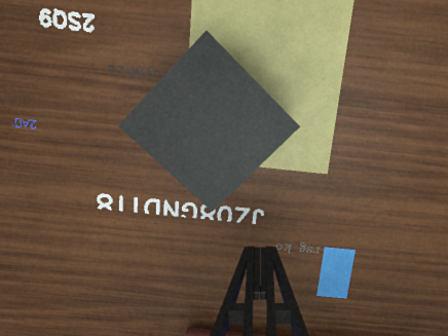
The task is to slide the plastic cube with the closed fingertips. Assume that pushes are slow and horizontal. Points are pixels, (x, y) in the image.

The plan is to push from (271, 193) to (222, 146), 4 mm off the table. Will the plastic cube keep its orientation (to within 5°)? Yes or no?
No
